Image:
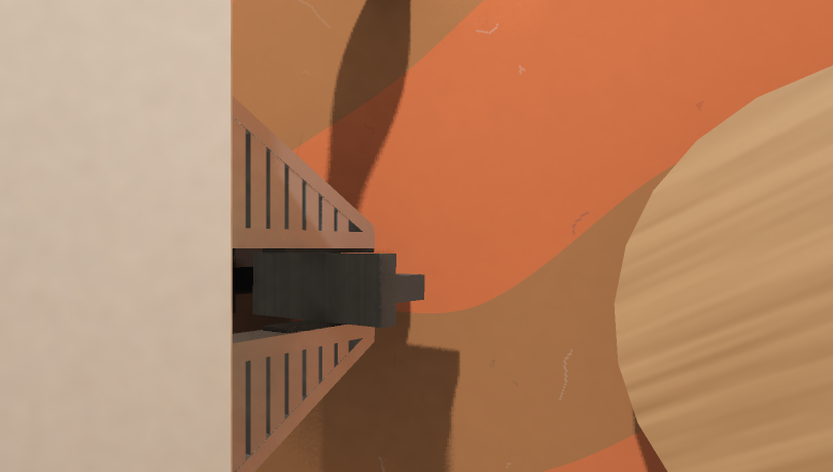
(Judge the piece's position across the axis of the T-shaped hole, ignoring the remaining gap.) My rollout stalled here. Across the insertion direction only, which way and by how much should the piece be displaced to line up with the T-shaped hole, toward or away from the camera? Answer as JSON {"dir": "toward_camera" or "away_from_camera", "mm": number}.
{"dir": "toward_camera", "mm": 3}

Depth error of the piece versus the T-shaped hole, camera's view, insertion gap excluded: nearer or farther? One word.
farther

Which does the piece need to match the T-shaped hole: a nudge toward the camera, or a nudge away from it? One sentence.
It needs a nudge toward the camera.
